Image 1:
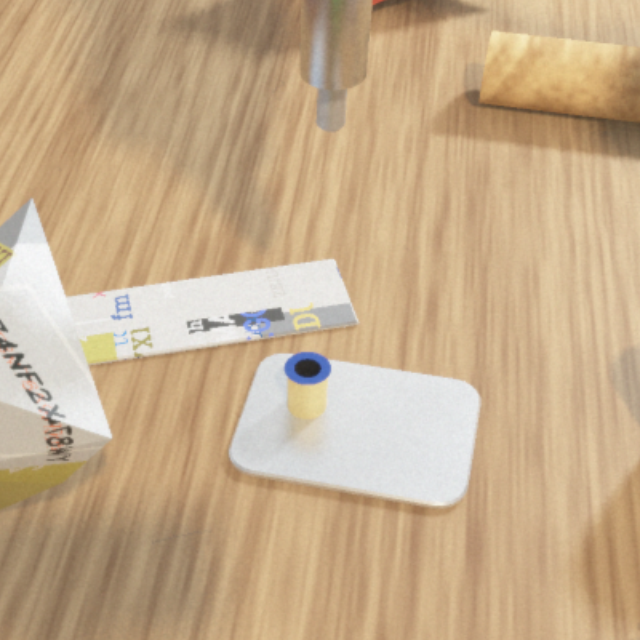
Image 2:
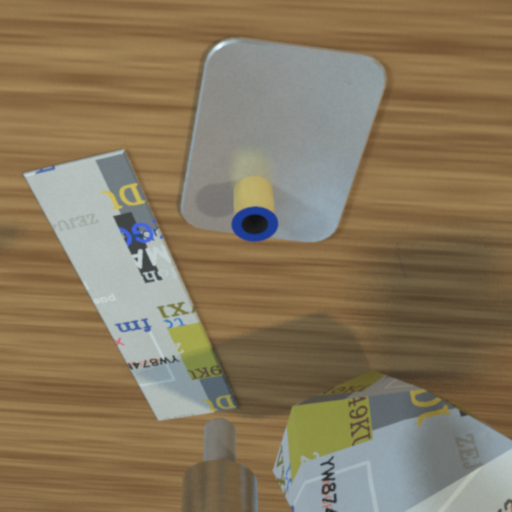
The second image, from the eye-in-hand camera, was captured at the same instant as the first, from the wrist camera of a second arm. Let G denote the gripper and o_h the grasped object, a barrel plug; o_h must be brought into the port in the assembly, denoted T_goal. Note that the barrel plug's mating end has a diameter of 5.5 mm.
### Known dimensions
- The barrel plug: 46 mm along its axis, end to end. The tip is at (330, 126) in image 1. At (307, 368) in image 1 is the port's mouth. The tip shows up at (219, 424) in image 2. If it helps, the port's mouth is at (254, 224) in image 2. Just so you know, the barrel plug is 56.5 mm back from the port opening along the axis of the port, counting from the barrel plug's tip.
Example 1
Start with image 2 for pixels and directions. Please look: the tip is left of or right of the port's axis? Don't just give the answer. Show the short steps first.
Tip at (219, 424), port at (254, 224)
Gap along the axis ≈ 56.5 mm
Pushed straight in, it lands at (220, 214)
Its miss has a component of 34.4 px left
Scale that way ≈ 4.36 px/mm
Offset = 34.4 / 4.36 = 7.9 mm
Final answer: left

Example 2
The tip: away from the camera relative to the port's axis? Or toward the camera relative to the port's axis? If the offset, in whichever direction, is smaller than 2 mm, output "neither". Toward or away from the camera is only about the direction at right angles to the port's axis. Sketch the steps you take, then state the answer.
Image 2: tip at (219, 424), port at (254, 224)
Image 1: tip at (330, 126), port at (307, 368)
Let g be the gap along the axis, d the offset away from image 2's camera, and s the offset to the right in image 2
s ≈ -7.9 mm
In image 2 it looks 34.8 mm out along the axis: 0.66 g + 0.75 d + 0.02 s = 34.8
In image 1 it looks 3.4 mm across the axis (right is positive): -1.0 d - 0.01 s = 3.4
Solving: g = 56.7 mm, d = -3.3 mm
Final answer: toward

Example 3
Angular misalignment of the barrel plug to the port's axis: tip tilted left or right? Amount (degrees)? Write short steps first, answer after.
Tip at (219, 424)
10 mm back along its center line: (219, 475)
If it were straight, that would be at (219, 476)
The difference has a component of 0.2 px left
At about 6.04 px/mm, that's 0.2 / 6.04 = 0.0 mm
Its back end leans asin(0.0 / 10) = 0° that way
Final answer: 0 degrees
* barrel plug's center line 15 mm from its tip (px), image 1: (334, 51)
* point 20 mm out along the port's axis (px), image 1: (309, 300)
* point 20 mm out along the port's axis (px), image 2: (257, 286)
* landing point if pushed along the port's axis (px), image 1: (322, 344)
